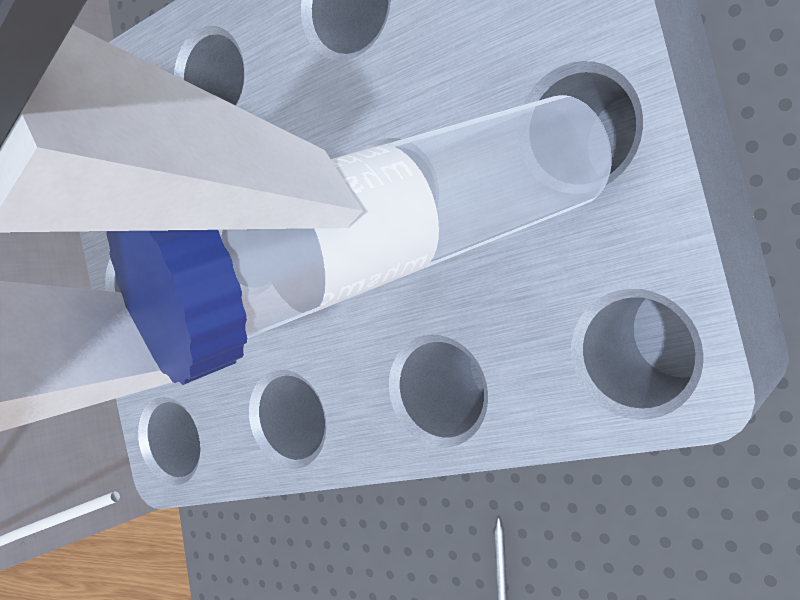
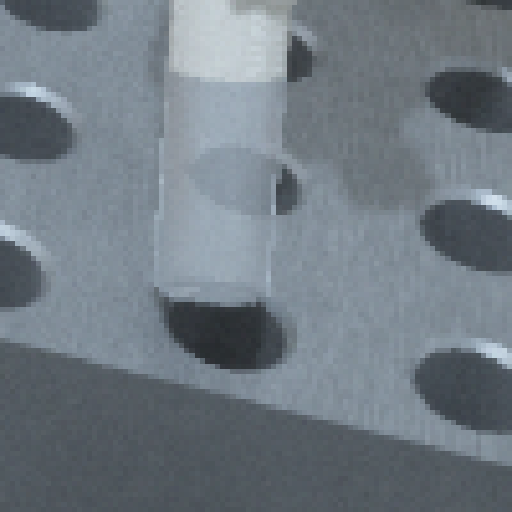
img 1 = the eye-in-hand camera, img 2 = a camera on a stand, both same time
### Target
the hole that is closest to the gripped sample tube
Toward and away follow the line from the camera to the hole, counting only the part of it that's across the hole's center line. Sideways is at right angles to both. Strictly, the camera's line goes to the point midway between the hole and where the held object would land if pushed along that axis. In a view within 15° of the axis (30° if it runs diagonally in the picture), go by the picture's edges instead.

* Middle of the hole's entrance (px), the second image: (228, 322)
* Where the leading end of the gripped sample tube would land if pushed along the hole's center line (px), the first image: (579, 152)

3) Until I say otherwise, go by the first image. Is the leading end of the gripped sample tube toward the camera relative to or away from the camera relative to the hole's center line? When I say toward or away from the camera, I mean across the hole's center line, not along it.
Toward

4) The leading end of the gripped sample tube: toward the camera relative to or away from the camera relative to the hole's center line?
Toward
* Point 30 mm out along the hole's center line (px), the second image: (262, 212)
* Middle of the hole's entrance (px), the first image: (577, 128)

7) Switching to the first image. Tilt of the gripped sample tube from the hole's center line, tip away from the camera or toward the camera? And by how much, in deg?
Toward, 18°

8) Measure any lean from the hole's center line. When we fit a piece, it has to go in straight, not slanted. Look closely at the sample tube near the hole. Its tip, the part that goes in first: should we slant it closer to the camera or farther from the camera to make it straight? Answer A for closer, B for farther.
B

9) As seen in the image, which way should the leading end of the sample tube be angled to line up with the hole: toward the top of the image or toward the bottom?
bottom

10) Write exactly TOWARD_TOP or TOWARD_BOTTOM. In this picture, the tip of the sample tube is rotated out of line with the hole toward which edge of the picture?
TOWARD_TOP
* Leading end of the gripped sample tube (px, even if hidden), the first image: (569, 150)
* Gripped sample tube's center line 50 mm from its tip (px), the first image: (379, 215)
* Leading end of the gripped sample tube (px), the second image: (210, 292)
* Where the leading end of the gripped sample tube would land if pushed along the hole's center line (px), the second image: (204, 314)
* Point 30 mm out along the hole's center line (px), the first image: (521, 112)
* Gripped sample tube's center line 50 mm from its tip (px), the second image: (227, 51)
